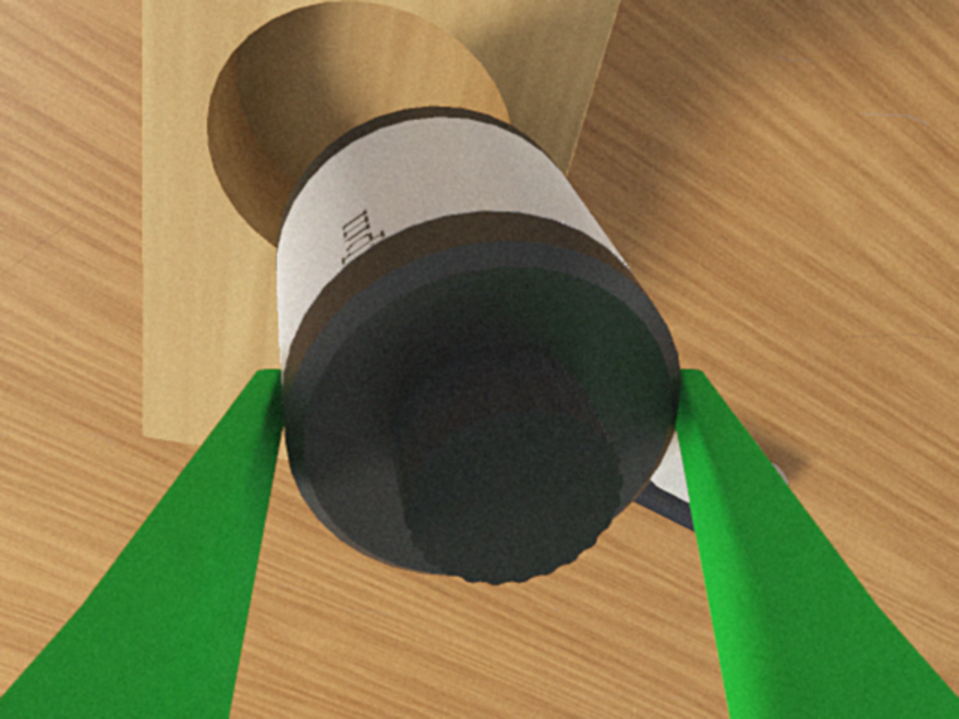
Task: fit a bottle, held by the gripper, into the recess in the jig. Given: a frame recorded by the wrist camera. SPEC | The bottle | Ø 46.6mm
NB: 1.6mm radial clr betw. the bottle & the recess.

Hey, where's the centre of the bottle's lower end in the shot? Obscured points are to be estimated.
(429, 249)
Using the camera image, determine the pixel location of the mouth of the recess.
(360, 152)
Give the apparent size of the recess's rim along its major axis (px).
311
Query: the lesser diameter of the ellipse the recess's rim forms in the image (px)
271
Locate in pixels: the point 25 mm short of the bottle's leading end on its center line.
(456, 328)
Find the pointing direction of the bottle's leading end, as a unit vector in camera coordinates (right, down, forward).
[-0.19, -0.51, 0.84]
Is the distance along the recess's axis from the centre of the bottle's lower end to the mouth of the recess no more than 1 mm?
no
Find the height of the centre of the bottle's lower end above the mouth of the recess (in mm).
16.4
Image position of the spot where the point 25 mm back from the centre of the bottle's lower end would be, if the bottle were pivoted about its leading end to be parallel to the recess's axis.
(417, 351)
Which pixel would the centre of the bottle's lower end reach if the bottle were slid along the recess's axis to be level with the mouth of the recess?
(435, 194)
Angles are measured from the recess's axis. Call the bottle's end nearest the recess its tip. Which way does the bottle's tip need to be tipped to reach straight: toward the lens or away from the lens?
Toward the lens, by 11°.
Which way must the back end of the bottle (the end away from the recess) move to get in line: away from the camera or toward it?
Away from the camera
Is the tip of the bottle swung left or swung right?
It's swung left.
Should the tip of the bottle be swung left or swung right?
It should be swung right.
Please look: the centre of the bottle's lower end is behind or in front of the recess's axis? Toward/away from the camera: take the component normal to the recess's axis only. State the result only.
behind
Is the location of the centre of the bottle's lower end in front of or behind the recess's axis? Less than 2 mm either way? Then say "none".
behind
